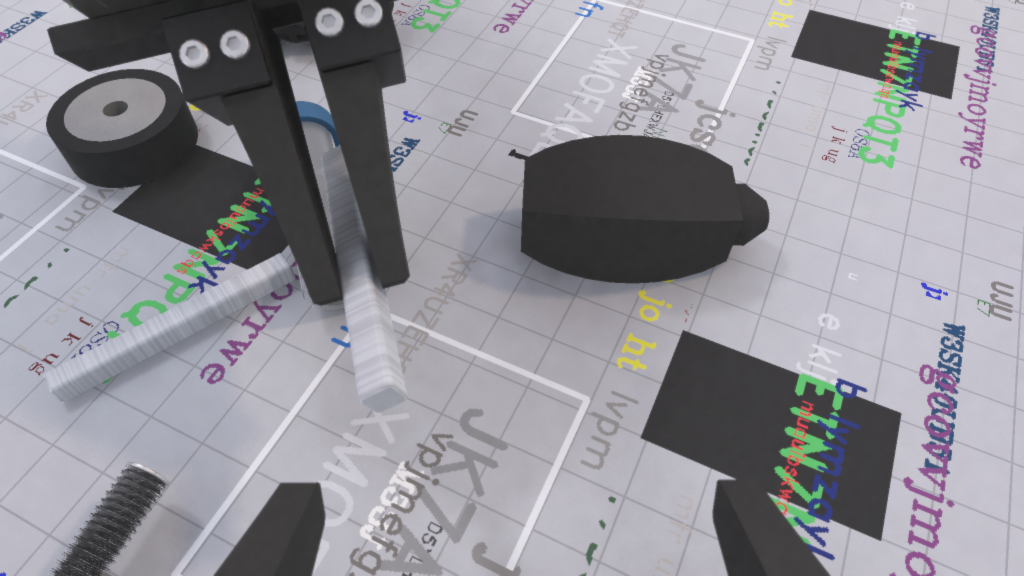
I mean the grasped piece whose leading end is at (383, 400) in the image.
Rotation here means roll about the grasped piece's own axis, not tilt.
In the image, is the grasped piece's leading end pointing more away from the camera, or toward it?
toward

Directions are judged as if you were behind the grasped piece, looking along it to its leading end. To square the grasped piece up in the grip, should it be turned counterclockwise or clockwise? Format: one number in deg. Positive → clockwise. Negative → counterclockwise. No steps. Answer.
-17

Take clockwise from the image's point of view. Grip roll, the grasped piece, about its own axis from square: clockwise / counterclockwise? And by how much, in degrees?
counterclockwise, 17 degrees

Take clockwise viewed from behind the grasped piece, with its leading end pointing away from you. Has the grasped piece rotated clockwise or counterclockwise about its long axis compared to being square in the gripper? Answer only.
clockwise
